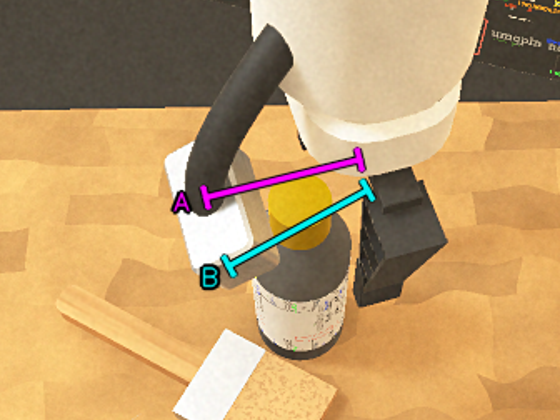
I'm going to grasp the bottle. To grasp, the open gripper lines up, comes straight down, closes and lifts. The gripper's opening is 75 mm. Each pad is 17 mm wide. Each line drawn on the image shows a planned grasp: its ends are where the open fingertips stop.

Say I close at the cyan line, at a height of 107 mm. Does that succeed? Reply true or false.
true
